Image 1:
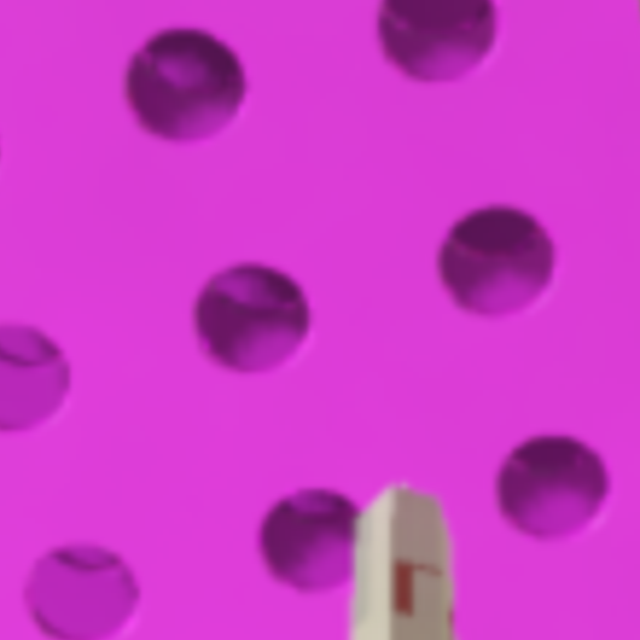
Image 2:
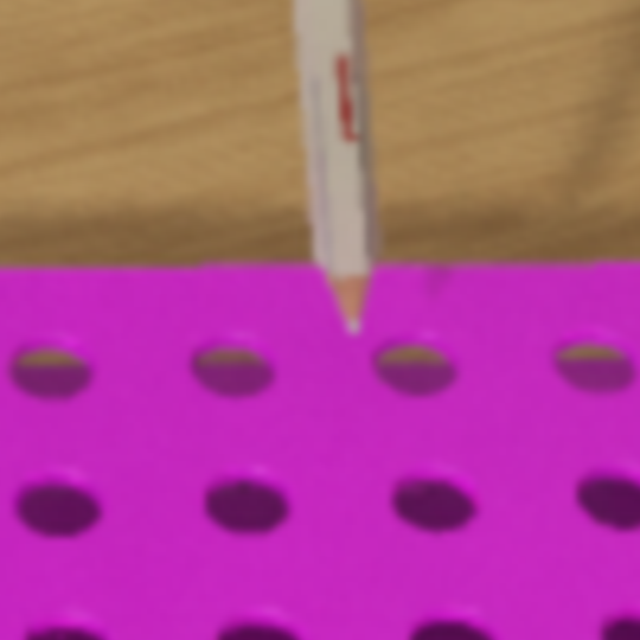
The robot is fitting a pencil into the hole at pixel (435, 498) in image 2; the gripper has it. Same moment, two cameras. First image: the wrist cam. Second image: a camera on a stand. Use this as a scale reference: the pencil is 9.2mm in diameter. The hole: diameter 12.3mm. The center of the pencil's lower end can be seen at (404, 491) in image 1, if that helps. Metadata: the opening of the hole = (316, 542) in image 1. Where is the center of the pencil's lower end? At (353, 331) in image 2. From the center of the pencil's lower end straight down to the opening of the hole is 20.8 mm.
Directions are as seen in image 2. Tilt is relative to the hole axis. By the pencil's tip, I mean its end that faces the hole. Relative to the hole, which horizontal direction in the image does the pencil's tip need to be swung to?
Left

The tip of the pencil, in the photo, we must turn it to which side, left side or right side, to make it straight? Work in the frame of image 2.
left

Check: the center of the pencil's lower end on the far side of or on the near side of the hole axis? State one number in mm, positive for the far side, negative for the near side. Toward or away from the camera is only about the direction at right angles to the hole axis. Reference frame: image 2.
10.5
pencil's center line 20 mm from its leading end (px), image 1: (404, 545)
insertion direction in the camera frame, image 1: [0.00, -0.55, 0.84]
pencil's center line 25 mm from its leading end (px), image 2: (343, 200)
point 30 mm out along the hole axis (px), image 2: (453, 349)
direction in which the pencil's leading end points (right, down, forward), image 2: [0.06, 0.78, 0.62]
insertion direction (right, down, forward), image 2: [-0.07, 0.77, 0.64]
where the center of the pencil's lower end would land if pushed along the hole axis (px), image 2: (342, 433)
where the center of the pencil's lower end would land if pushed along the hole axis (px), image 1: (403, 417)

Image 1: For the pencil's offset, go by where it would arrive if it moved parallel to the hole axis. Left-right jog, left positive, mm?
9.1 mm
